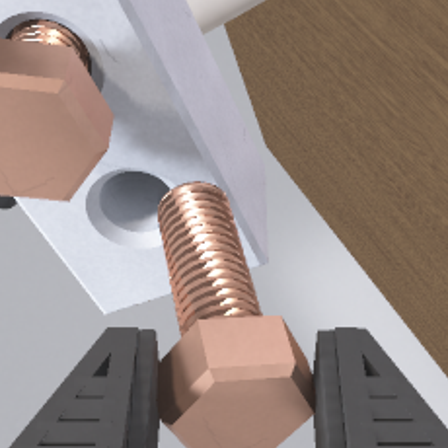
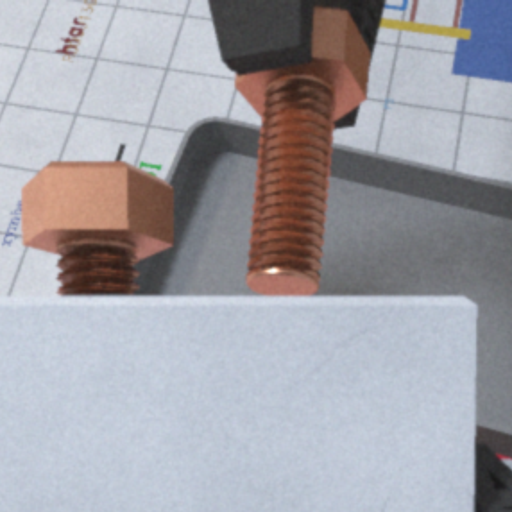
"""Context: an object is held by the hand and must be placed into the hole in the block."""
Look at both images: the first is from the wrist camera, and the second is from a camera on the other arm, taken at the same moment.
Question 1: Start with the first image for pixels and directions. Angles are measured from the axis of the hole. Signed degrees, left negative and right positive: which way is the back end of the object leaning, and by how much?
+11°
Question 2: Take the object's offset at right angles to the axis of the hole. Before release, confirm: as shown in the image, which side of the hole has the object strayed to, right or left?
Right
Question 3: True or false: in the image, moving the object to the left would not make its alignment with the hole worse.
True
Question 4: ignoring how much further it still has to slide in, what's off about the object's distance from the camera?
it's too close
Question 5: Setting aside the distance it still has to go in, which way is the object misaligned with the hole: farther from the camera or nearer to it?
Nearer
